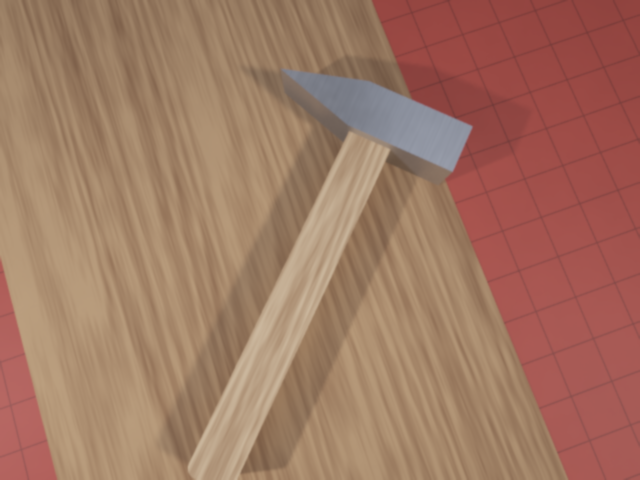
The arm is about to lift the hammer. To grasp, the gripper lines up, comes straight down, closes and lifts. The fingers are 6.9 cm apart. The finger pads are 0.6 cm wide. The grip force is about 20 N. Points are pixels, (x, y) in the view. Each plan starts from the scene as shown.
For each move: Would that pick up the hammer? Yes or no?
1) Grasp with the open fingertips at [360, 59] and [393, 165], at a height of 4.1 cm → No
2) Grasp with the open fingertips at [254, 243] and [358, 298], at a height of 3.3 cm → No
